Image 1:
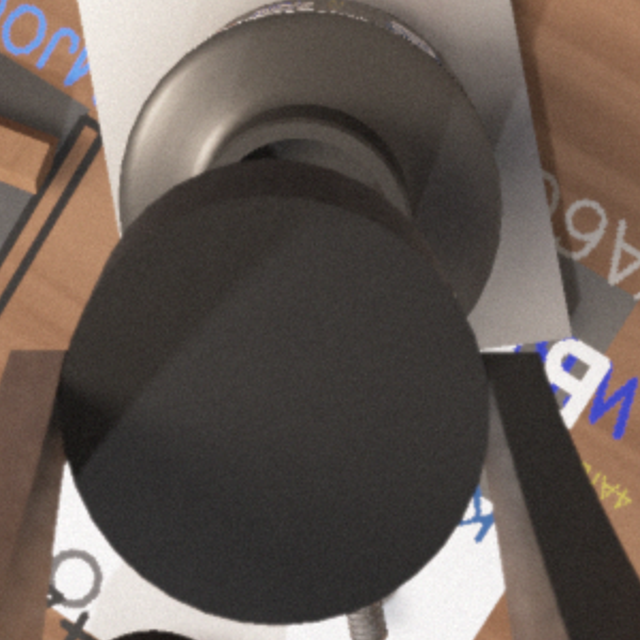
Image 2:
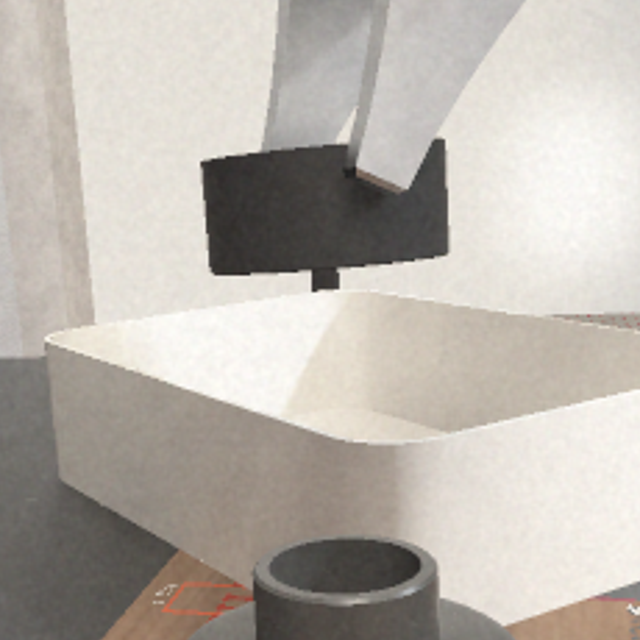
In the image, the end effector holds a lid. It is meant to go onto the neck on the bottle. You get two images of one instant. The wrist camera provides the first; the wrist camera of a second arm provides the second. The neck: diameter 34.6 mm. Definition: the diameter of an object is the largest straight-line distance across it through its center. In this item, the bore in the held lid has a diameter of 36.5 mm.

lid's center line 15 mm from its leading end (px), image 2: [322, 172]
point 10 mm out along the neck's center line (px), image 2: [343, 513]
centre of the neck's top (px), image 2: [344, 564]
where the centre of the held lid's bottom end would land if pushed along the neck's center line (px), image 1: [300, 221]
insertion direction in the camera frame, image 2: [0.06, 0.95, 0.32]
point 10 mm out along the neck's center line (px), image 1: [296, 246]
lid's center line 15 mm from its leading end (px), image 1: [273, 397]
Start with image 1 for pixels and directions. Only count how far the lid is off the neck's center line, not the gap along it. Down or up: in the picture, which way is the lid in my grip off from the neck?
up
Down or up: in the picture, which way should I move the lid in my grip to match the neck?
down
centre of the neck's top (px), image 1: [300, 229]
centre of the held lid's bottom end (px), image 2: [328, 263]
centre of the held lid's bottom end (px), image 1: [272, 344]
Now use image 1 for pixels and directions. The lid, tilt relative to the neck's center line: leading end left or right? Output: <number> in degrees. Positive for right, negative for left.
-5
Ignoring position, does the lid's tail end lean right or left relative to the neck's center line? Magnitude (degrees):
right, 5°
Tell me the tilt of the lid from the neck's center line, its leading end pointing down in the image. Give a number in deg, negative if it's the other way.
0
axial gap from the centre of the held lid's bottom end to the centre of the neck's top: 55.5 mm
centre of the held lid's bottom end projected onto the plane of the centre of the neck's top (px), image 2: [338, 565]
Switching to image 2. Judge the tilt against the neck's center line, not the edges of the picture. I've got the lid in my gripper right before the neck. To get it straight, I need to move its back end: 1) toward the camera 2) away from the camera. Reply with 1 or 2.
1
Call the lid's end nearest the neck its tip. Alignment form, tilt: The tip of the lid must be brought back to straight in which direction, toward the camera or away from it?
The tip must be brought back 4° away from the camera.
